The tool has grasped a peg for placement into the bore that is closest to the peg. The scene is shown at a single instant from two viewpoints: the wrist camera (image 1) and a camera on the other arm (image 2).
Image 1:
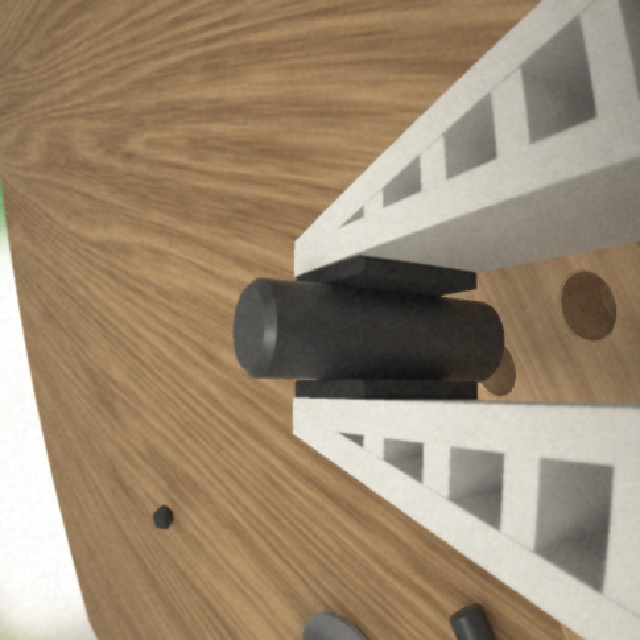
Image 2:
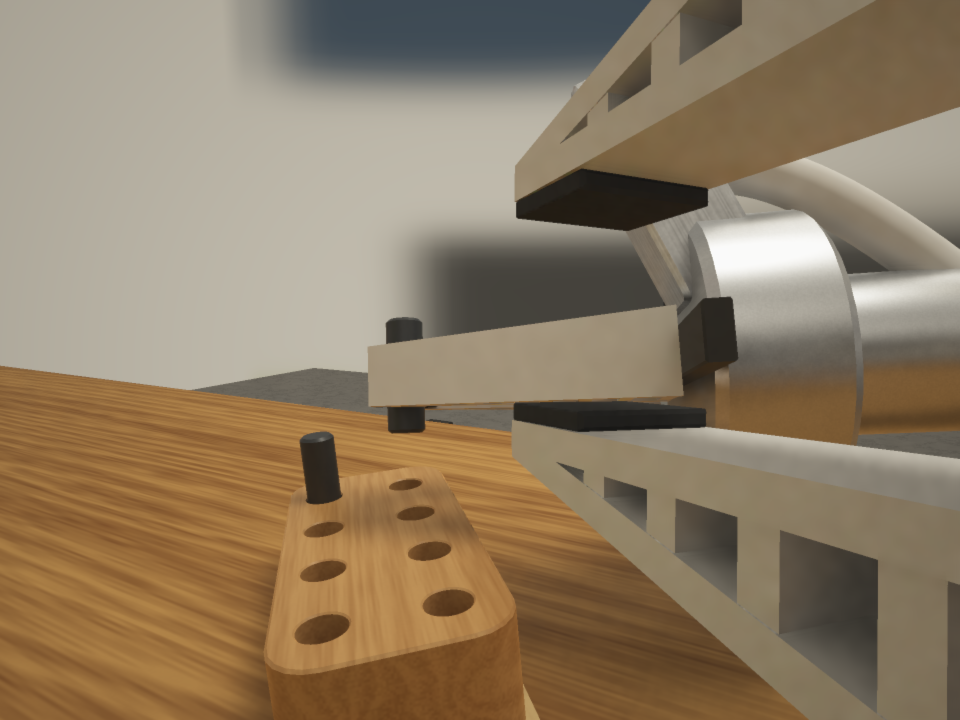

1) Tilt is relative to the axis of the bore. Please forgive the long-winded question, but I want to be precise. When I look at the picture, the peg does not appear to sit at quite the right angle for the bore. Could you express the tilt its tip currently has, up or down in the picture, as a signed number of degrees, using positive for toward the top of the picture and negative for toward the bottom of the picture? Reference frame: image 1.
-16°
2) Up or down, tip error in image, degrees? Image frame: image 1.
Down 16°
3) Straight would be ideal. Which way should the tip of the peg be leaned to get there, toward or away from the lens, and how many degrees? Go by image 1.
Toward the lens, 3°
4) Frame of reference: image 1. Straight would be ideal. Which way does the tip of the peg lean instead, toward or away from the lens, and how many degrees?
Away from the lens, 3°
